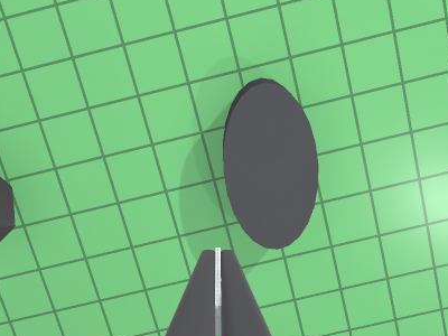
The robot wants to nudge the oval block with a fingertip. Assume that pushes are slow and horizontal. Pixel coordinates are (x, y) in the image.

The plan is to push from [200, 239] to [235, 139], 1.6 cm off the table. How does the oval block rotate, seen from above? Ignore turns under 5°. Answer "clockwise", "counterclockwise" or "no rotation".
clockwise
